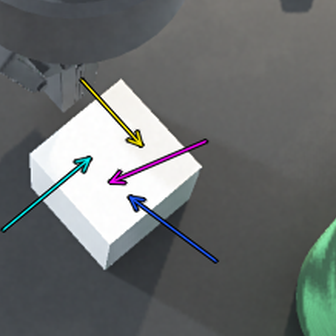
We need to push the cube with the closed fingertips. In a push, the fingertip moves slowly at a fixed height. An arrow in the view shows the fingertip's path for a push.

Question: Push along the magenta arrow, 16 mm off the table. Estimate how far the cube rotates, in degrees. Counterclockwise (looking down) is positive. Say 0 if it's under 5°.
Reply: 0
